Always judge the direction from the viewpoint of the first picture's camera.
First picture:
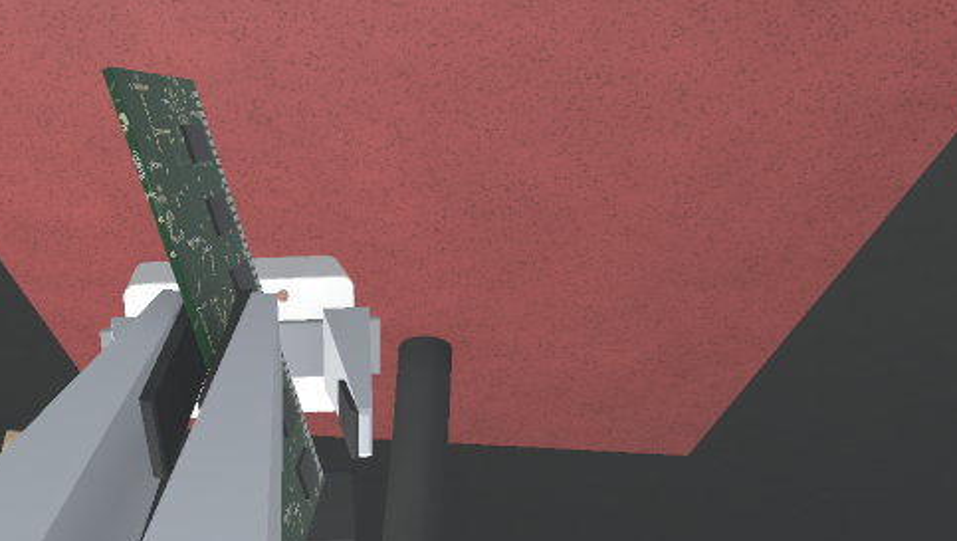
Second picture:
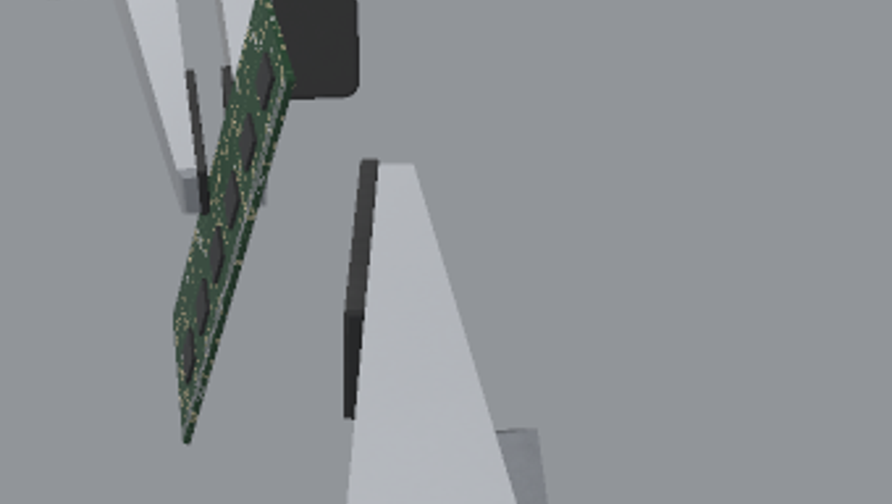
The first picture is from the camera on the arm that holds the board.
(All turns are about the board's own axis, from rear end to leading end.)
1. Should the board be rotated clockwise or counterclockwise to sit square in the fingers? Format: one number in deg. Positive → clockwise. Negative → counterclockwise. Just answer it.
18
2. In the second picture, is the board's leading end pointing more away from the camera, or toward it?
Toward
